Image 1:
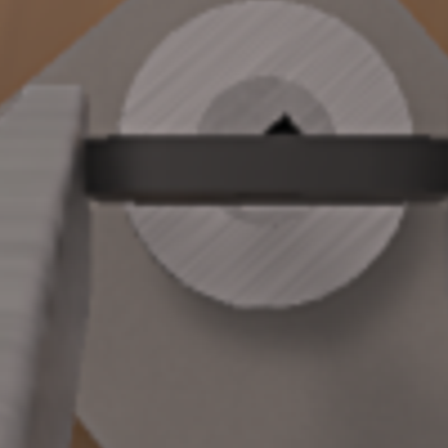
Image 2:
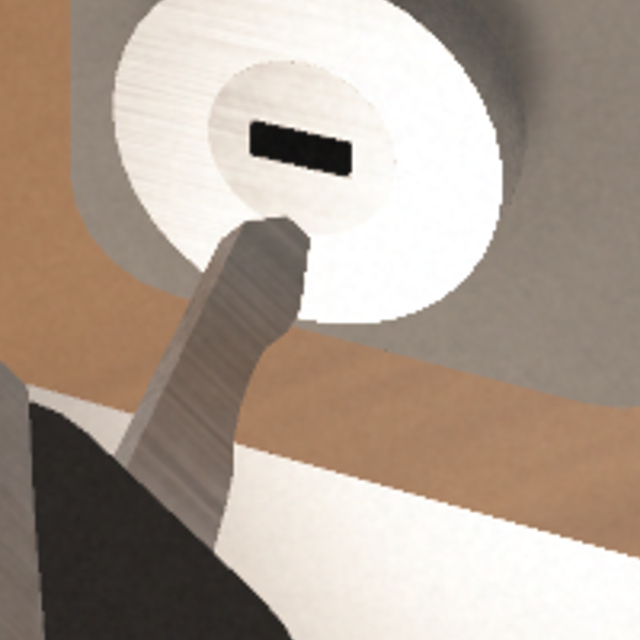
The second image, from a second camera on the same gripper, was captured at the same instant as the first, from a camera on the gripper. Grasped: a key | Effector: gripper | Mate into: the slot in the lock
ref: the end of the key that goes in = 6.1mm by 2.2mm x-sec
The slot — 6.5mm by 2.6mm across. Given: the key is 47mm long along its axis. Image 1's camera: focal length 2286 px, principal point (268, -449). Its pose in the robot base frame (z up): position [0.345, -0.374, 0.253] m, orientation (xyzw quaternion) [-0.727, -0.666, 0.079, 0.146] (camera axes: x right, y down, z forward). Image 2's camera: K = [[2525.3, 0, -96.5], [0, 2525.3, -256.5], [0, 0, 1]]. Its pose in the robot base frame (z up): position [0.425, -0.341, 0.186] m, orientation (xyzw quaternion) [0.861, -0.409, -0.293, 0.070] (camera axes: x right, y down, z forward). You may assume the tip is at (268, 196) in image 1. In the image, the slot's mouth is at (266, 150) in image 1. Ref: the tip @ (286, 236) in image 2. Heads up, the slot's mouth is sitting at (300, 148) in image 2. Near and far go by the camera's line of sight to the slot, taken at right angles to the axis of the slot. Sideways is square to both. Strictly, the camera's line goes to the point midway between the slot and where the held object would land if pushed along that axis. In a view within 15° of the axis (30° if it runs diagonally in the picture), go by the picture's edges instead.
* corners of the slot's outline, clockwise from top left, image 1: (226, 164), (285, 112), (306, 136), (246, 189)
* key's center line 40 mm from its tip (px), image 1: (268, 168)
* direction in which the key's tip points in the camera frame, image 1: [0.00, 0.31, 0.95]
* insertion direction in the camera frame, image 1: [-0.08, 0.32, 0.94]
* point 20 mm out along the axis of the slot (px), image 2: (184, 326)
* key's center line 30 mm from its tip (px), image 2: (118, 606)
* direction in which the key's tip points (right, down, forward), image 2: [0.39, -0.41, 0.83]
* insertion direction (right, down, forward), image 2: [0.45, -0.36, 0.82]
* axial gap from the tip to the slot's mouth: 13.3 mm
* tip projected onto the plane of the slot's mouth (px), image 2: (358, 122)
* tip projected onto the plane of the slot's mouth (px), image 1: (255, 204)

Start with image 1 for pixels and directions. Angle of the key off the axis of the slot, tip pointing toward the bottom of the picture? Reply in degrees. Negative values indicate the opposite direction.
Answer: -1

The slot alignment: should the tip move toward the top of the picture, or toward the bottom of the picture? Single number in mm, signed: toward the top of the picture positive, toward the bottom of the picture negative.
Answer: +4.4

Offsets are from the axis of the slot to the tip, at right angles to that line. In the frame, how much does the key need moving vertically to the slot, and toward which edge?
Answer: 4.4 mm, toward the top edge

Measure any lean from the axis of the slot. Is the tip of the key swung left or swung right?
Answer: It's swung right.

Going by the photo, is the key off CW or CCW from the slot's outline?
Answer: It's off 41° CW.

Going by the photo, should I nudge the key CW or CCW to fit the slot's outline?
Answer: Nudge it 41° CCW.
